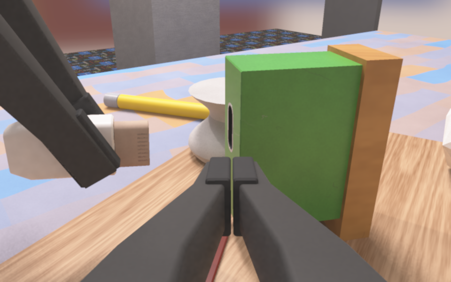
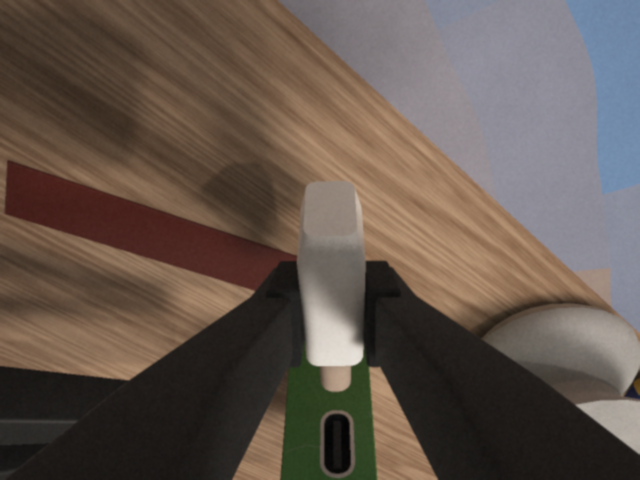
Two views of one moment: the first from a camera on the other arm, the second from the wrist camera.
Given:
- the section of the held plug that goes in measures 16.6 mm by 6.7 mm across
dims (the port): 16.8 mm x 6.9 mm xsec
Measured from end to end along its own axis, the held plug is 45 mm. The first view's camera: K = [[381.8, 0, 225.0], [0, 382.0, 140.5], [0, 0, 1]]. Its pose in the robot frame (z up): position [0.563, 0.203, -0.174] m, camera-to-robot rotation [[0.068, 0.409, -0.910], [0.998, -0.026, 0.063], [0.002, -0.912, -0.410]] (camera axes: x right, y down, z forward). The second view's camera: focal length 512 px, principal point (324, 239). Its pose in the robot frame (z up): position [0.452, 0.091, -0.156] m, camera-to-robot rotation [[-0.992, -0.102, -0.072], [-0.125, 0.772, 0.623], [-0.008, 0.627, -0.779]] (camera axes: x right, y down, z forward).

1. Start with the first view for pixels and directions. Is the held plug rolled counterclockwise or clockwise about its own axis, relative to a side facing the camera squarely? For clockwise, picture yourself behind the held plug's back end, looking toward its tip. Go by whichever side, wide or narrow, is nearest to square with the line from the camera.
Clockwise
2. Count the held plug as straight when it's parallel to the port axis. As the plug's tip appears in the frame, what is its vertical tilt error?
Tip tilted down
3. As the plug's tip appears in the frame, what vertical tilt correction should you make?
Tip tilted up
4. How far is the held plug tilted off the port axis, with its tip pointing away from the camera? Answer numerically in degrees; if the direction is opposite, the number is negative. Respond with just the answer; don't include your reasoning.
2
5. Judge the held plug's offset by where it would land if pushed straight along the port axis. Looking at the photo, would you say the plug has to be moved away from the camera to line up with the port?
No
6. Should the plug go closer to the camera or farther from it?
Closer
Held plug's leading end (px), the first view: (148, 143)
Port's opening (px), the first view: (230, 127)
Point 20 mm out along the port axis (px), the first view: (175, 132)
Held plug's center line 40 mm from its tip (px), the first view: (25, 148)
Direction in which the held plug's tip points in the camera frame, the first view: [0.97, -0.04, 0.23]
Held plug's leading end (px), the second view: (335, 360)
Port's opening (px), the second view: (337, 442)
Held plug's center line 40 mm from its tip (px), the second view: (330, 227)
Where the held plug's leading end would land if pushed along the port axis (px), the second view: (336, 430)
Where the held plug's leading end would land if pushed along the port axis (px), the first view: (230, 136)
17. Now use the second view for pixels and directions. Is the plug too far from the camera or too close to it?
Too far from the camera, by 3.3 mm.
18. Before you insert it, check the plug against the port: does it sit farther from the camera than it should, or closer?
Farther
